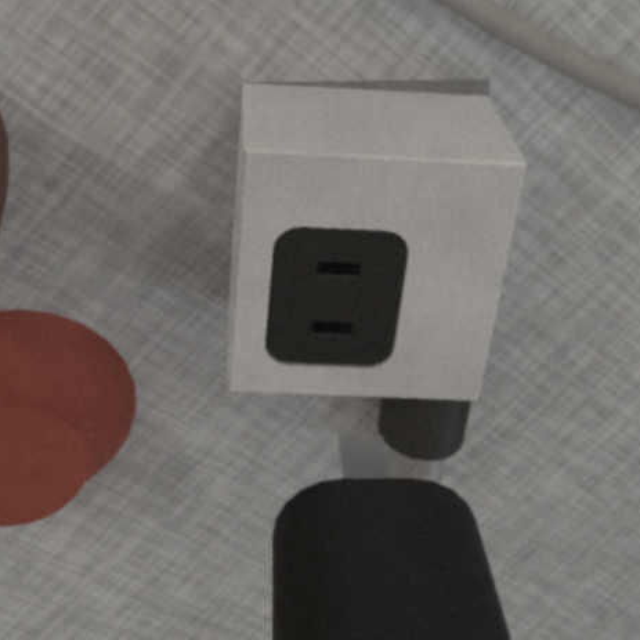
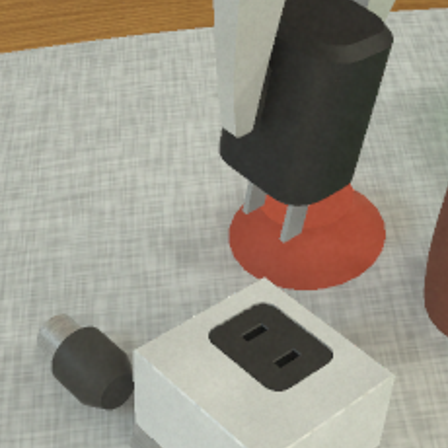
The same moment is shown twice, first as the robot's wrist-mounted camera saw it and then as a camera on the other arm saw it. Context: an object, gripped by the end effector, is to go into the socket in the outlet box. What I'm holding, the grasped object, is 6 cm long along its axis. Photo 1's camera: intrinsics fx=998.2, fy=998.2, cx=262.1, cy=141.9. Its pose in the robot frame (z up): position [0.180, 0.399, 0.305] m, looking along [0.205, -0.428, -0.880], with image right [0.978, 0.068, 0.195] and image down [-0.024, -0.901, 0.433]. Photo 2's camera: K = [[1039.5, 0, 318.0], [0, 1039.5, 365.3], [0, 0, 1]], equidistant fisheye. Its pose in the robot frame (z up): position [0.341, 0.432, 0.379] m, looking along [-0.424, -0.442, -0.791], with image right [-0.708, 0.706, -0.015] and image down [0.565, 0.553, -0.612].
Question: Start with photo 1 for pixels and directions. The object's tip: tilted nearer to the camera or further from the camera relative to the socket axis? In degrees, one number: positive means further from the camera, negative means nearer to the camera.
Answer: 6
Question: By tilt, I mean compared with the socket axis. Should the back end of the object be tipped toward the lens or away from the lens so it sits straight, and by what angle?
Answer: Away from the lens, 6°
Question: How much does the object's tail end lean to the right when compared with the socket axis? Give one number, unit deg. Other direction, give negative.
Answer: 0
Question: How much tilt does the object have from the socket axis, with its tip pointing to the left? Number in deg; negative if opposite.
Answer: 0
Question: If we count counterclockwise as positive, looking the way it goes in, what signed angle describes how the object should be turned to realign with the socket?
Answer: -4°
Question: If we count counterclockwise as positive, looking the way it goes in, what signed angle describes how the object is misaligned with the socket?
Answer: 4°
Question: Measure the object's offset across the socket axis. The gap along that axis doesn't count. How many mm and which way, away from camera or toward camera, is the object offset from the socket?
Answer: 3.7 mm away from the camera.
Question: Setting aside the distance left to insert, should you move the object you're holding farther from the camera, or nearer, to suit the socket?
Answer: Nearer
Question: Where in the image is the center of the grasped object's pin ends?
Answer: (359, 475)
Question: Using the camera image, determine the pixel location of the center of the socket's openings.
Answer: (335, 300)
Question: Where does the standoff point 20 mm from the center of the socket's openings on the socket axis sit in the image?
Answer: (346, 371)
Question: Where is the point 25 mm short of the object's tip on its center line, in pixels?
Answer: (377, 607)
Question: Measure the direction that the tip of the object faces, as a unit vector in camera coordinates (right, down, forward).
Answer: [0.00, -0.33, 0.94]
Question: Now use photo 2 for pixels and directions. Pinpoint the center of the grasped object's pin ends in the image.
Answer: (271, 222)
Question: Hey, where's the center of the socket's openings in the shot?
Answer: (270, 344)
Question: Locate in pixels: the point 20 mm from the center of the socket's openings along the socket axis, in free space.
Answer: (276, 288)
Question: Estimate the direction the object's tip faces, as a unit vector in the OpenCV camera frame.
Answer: [-0.20, 0.65, 0.73]
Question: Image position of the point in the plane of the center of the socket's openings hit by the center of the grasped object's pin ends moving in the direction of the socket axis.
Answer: (260, 337)
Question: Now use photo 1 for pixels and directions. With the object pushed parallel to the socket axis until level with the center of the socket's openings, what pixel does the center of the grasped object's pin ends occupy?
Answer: (334, 317)
